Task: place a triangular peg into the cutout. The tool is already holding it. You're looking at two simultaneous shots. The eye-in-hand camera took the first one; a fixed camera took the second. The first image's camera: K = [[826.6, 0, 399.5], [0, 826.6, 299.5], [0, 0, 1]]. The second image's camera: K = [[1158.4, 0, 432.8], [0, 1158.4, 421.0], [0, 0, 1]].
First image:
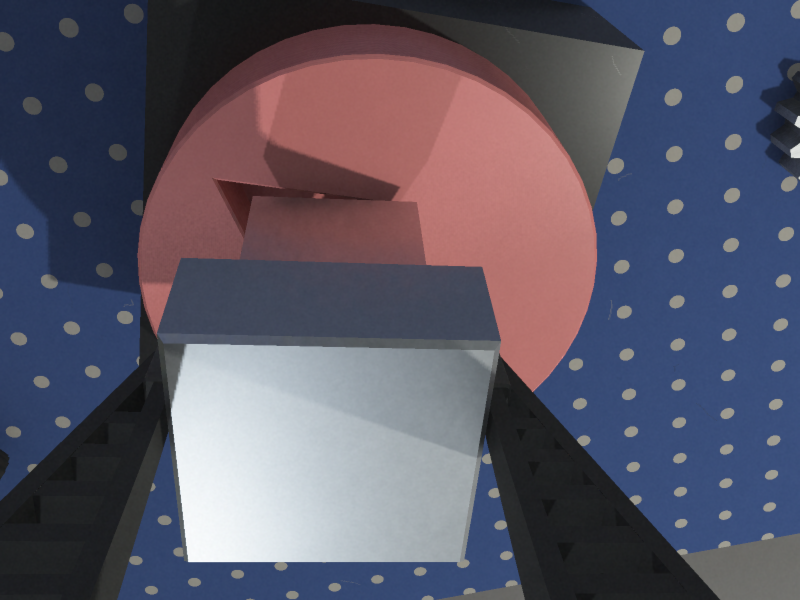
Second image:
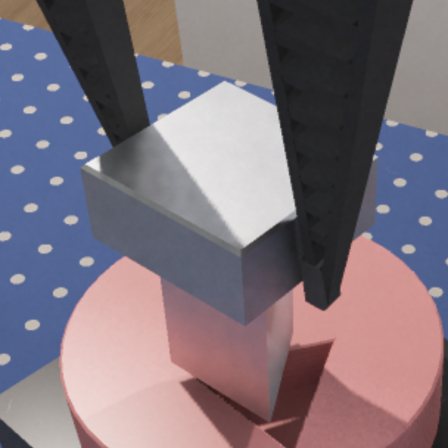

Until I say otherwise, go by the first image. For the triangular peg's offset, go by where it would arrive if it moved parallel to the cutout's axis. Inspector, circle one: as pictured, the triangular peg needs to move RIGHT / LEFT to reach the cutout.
Left
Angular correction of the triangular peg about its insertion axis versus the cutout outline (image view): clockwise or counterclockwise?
clockwise
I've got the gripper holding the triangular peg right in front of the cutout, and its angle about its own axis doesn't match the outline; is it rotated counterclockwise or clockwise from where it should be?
It's rotated 7° counterclockwise from where it should be.
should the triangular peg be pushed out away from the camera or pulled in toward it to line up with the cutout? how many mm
pushed out away from the camera, 3.1 mm
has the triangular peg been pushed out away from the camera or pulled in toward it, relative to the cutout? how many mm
pulled in toward the camera, 3.1 mm
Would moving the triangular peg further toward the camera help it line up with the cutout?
No
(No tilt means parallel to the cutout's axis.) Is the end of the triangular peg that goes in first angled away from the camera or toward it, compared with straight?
toward
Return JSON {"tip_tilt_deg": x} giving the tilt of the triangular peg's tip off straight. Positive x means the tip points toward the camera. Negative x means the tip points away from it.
{"tip_tilt_deg": 3}
